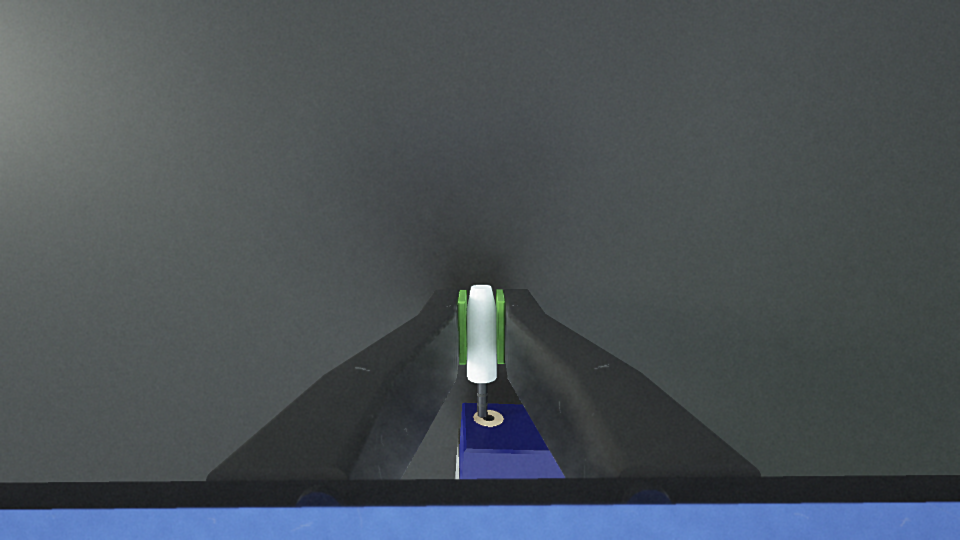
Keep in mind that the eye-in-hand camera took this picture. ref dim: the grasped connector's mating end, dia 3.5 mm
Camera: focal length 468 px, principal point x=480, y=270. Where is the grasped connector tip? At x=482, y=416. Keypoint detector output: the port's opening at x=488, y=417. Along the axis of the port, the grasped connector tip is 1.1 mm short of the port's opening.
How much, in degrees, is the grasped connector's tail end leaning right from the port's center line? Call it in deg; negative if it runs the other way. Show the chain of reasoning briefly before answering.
Tip at x=482, y=416
30 mm back along its center line: x=481, y=330
If it were straight, that would be at x=488, y=332
The difference has a component of 7.2 px left
At about 3.12 px/mm, that's 7.2 / 3.12 = 2.3 mm
Its tail end leans asin(2.3 / 30) = 4° that way, so its tip points right
So: -4

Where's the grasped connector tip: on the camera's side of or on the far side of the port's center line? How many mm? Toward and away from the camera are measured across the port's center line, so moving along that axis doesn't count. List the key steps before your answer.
Tip at x=482, y=416, port at x=488, y=417
Gap along the axis ≈ 1.1 mm
Pushed straight in, it lands at x=482, y=419
Its miss has a component of 1.8 px towards the camera
Scale that way ≈ 1.62 px/mm
Offset = 1.8 / 1.62 = 1.1 mm
So: camera's side, 1.1 mm

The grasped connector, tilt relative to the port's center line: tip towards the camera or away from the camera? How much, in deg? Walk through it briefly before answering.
Tip at x=482, y=416
30 mm back along its center line: x=481, y=330
If it were straight, that would be at x=488, y=332
The difference has a component of 1.5 px away from the camera
At about 1.13 px/mm, that's 1.5 / 1.13 = 1.3 mm
Its tail end leans asin(1.3 / 30) = 2° that way, so its tip points towards the camera
So: towards, 2 degrees
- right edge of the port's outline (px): x=494, y=418
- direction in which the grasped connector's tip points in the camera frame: [0.01, 0.98, 0.19]
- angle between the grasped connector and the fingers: 90 degrees
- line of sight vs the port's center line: 59 degrees
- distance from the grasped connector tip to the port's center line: 2.3 mm
